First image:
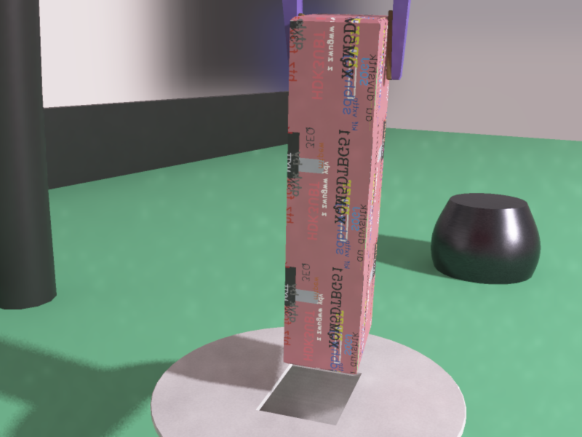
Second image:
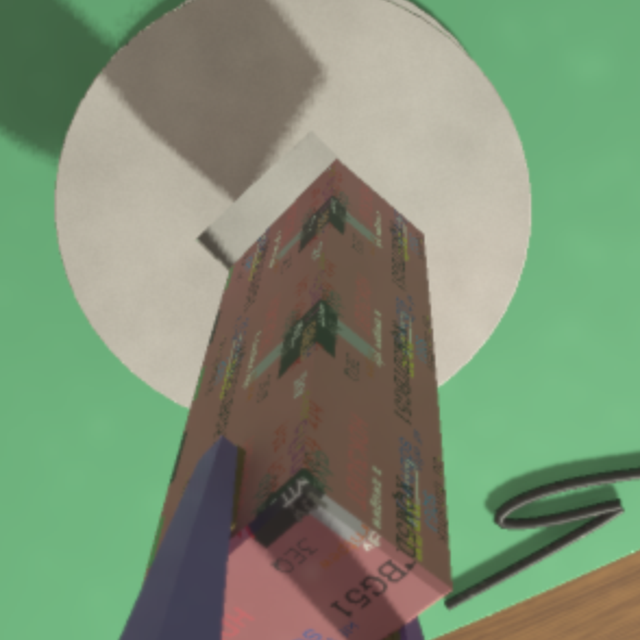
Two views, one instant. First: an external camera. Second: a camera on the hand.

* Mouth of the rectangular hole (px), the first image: [311, 390]
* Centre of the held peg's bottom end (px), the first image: [329, 344]
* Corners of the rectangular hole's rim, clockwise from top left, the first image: [292, 361], [361, 373], [335, 425], [255, 409]
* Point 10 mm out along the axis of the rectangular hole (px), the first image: [312, 369]
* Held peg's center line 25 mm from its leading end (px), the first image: [332, 292]
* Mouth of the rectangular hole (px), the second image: [295, 227]
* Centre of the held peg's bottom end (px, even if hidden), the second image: [326, 248]
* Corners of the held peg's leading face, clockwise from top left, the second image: [336, 162], [417, 232], [315, 328], [237, 265]
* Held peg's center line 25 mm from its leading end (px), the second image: [321, 290]
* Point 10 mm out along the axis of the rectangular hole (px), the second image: [293, 238]
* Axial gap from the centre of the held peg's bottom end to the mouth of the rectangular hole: 19.7 mm
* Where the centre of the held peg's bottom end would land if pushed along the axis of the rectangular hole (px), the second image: [326, 226]
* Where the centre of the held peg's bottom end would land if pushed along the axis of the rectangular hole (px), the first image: [328, 385]
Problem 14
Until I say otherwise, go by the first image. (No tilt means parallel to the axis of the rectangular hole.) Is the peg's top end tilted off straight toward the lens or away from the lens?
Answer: Toward the lens, 5.7 degrees.
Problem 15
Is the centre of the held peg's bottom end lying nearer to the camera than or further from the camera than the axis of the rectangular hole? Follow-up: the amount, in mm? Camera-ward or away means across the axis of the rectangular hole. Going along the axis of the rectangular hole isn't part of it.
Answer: 4.8 mm further
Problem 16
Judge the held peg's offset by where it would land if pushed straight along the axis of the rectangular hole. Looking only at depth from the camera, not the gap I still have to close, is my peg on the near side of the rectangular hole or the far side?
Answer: It's on the far side.
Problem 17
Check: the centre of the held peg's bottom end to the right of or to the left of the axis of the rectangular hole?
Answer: Right
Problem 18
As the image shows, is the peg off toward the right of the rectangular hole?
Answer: Yes
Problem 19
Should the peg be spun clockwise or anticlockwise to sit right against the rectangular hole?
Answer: clockwise
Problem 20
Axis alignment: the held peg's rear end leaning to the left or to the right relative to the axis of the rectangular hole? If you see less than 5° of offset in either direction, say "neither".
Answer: neither
